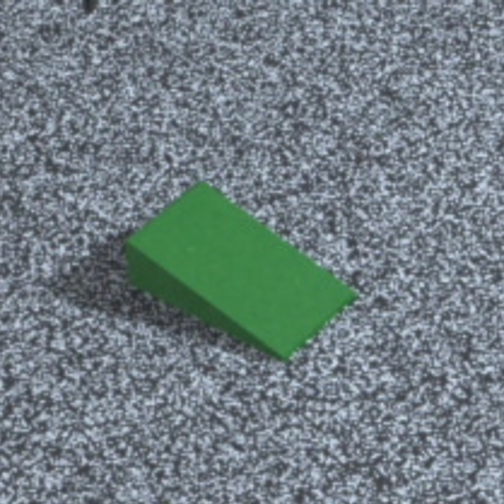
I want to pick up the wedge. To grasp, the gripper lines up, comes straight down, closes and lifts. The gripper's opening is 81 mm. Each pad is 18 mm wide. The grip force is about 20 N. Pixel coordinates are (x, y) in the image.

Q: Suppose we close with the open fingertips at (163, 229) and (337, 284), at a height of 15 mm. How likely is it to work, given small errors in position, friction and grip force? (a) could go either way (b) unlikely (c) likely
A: b
